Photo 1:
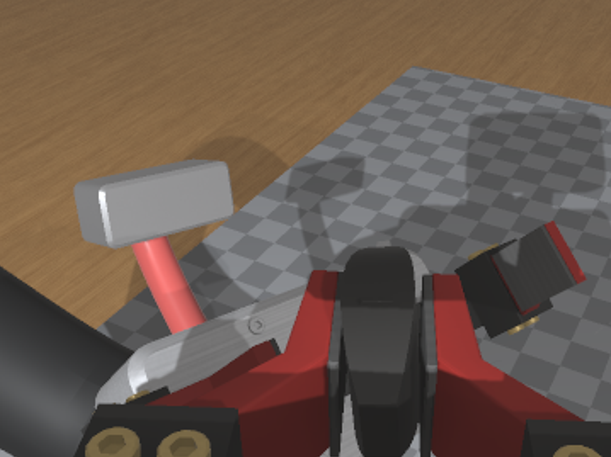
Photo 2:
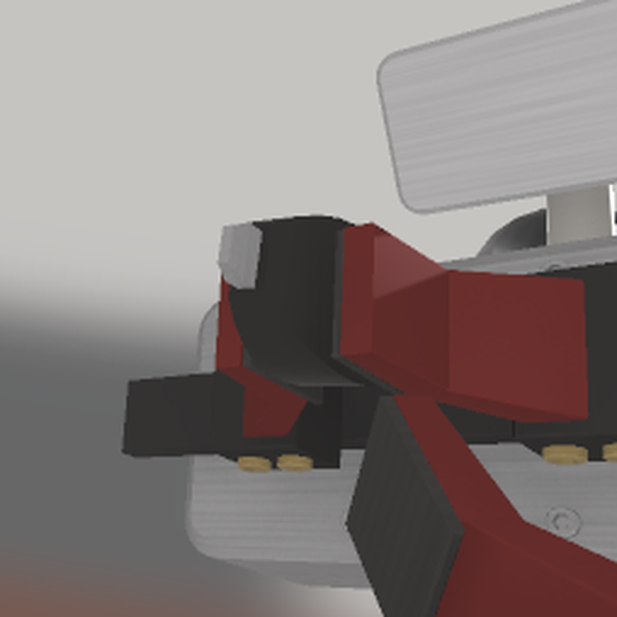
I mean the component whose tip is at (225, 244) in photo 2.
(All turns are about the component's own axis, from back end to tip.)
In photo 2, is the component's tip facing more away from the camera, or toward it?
Toward
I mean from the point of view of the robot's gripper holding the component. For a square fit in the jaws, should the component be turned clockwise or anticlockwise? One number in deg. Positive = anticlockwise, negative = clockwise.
-5
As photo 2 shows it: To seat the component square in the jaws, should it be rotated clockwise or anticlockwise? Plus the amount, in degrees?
5° anticlockwise
